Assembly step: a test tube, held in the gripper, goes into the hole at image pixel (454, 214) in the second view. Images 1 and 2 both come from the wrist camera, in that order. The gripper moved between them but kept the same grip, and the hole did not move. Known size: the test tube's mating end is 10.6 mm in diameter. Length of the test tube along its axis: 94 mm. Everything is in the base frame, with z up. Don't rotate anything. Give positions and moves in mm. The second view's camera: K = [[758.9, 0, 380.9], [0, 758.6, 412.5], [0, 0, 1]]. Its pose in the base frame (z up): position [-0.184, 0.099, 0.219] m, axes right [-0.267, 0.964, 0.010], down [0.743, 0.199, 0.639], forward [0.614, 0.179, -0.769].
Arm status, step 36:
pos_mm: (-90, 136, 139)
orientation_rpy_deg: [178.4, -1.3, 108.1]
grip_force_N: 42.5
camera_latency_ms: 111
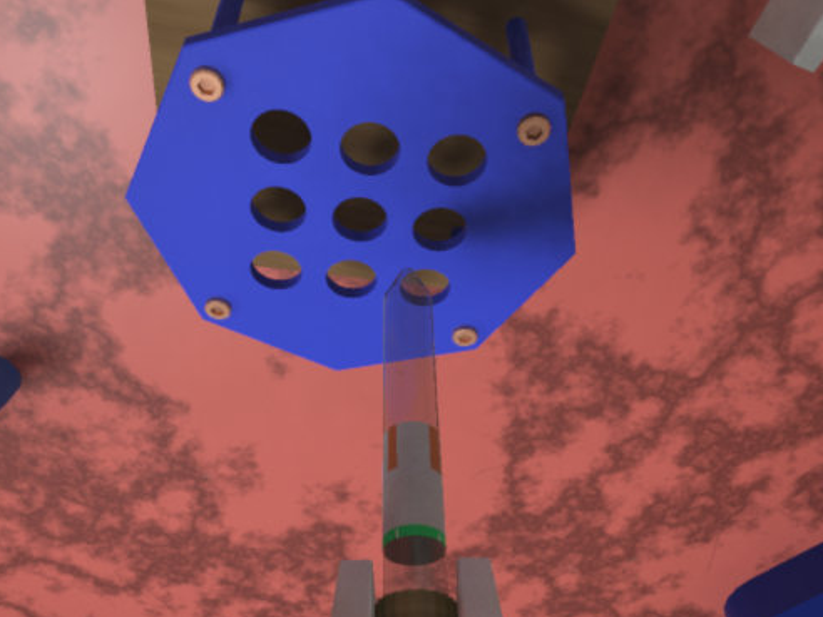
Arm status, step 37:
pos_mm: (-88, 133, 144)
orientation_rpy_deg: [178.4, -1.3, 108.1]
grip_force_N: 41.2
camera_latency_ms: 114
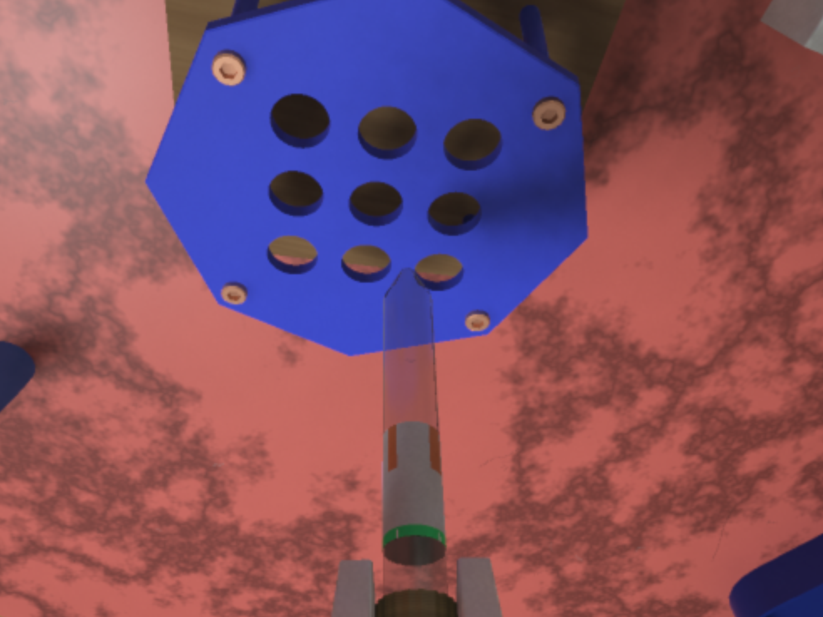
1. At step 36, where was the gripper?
(-90, 136, 139)

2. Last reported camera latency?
114 ms

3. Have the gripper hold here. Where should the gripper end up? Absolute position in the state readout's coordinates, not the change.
(-88, 133, 144)

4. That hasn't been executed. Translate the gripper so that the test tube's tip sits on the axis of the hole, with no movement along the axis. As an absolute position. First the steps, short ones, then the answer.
Now at (-88, 133, 144)
Move by (-3, 11, 0)
x: -88 - 3 = -91
y: 133 + 11 = 144
z: 144 + 0 = 144
Answer: (-91, 144, 144)
